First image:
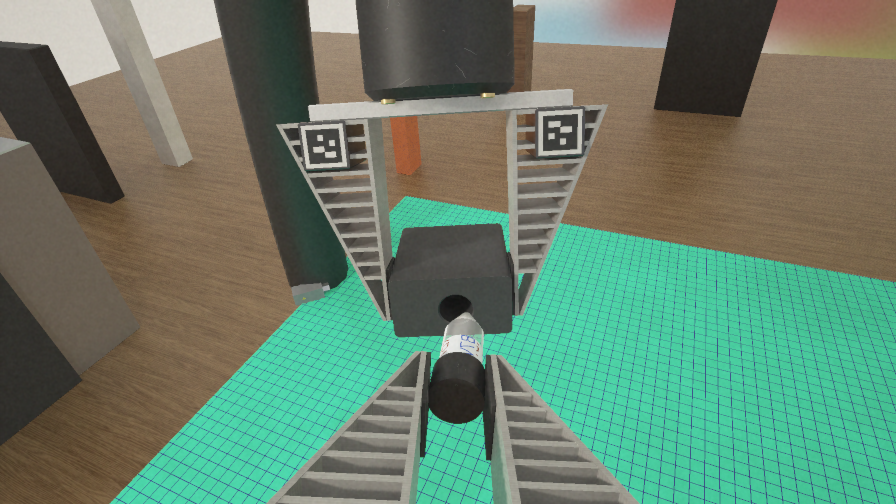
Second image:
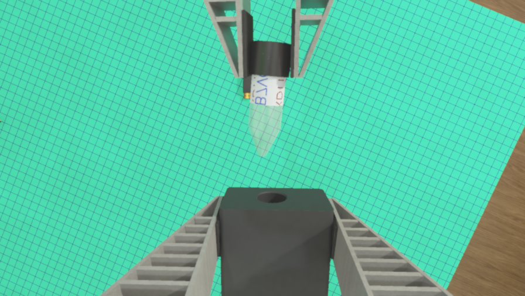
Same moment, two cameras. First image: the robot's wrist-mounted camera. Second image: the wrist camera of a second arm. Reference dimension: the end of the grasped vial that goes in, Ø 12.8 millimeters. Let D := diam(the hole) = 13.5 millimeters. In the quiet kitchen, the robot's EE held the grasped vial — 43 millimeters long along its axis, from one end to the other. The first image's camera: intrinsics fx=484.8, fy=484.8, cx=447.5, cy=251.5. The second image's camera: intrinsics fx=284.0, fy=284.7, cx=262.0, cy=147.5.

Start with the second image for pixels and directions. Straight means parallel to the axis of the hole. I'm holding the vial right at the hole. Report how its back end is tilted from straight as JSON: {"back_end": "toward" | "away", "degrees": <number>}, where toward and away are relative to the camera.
{"back_end": "toward", "degrees": 3}
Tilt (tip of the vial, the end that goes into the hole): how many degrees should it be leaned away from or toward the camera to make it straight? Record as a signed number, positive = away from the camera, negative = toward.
-3°
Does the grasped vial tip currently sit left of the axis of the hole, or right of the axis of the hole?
Left
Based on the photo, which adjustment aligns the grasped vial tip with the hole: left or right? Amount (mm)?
Right, 4.5 mm
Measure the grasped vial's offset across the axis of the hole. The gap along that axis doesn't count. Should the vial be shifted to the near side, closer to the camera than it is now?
No
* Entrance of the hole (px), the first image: (456, 309)
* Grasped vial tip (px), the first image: (466, 316)
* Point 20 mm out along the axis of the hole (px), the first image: (455, 340)
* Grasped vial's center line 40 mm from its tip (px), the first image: (456, 394)
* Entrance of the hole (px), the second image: (271, 196)
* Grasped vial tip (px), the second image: (261, 155)
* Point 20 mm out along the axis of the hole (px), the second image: (272, 154)
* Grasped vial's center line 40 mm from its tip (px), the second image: (271, 51)
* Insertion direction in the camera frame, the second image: [-0.01, 0.98, 0.21]
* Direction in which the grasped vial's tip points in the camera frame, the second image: [-0.08, 0.96, 0.26]
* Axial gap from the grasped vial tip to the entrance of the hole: 22.6 mm
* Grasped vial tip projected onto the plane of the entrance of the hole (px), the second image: (261, 207)
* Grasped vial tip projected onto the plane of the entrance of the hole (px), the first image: (465, 282)
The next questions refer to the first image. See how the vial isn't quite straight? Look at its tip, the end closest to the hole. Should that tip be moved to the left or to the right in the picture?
Left
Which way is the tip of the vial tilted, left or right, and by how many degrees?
Right, 4 degrees
